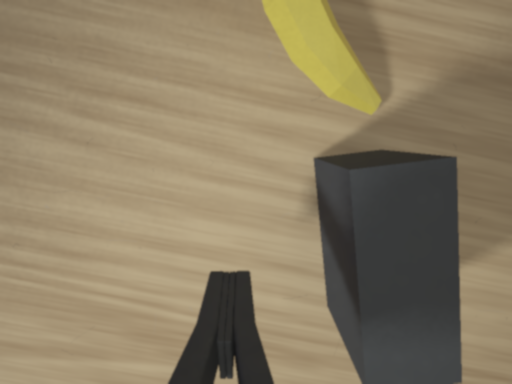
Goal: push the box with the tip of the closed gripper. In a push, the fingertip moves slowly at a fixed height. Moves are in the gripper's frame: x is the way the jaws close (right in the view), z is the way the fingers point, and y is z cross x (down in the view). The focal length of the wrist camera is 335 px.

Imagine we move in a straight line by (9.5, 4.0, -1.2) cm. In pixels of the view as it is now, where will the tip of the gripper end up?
(435, 367)

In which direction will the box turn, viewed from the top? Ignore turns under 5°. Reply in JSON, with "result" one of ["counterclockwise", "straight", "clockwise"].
{"result": "counterclockwise"}
